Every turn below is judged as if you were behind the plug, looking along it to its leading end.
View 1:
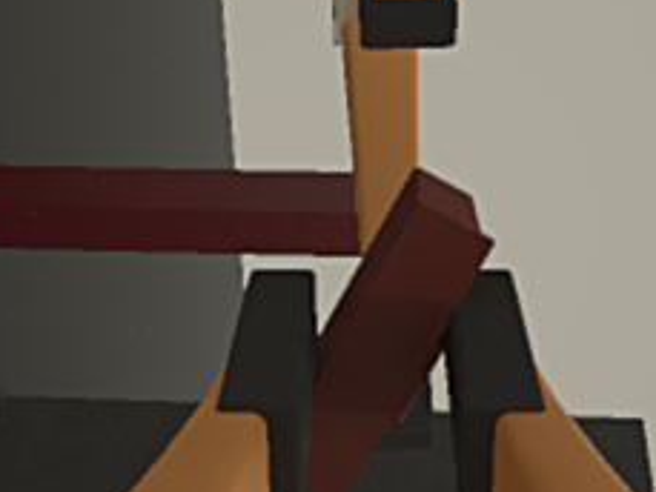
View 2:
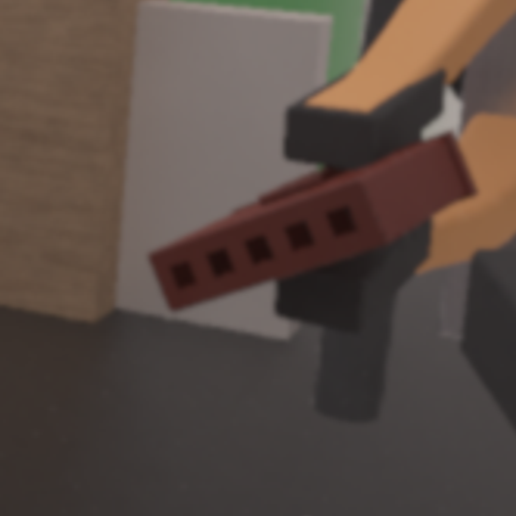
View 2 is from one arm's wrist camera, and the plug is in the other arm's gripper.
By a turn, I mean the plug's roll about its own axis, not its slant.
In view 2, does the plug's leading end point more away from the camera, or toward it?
toward

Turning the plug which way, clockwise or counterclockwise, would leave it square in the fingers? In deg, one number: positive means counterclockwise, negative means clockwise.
29
